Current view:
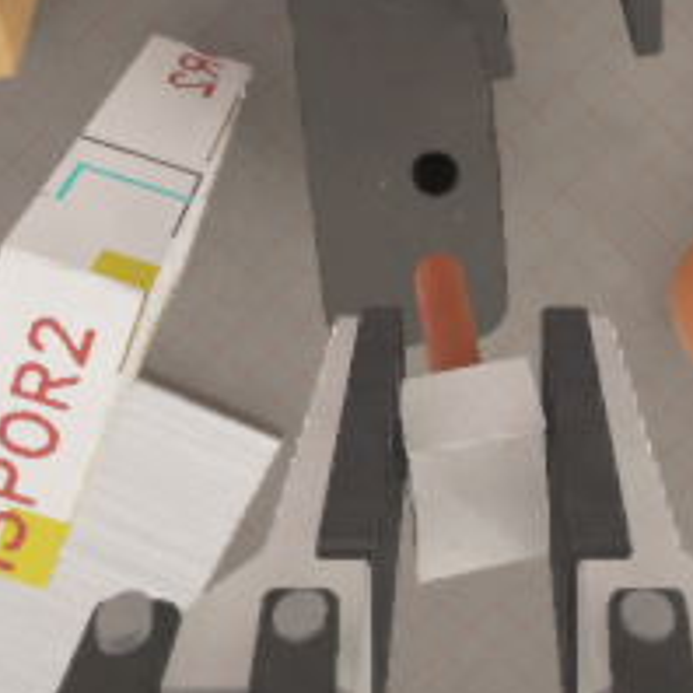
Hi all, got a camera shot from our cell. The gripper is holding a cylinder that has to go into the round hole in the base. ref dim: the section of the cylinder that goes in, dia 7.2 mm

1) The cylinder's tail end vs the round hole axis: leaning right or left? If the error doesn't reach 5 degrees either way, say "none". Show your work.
Tip at (437, 272)
30 mm back along its center line: (466, 420)
If it were straight, that would be at (430, 427)
The difference has a component of 35.4 px right
At about 7.83 px/mm, that's 35.4 / 7.83 = 4.5 mm
Its tail end leans asin(4.5 / 30) = 9° that way, so its tip points left
Final answer: Right
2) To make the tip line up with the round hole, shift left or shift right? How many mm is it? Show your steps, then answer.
Tip at (437, 272), round hole at (433, 175)
Gap along the axis ≈ 27.6 mm
Pushed straight in, it lands at (441, 173)
Its miss has a component of 7.6 px right
Scale that way ≈ 5.43 px/mm
Offset = 7.6 / 5.43 = 1.4 mm
Final answer: Left, 1.4 mm
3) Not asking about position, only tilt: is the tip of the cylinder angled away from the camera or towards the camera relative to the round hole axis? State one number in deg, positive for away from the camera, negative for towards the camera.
2
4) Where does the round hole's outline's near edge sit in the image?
(434, 153)
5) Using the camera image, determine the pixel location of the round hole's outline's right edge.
(457, 176)
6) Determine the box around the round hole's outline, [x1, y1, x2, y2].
[410, 153, 457, 197]
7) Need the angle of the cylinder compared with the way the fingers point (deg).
10 degrees
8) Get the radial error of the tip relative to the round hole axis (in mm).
1.5 mm
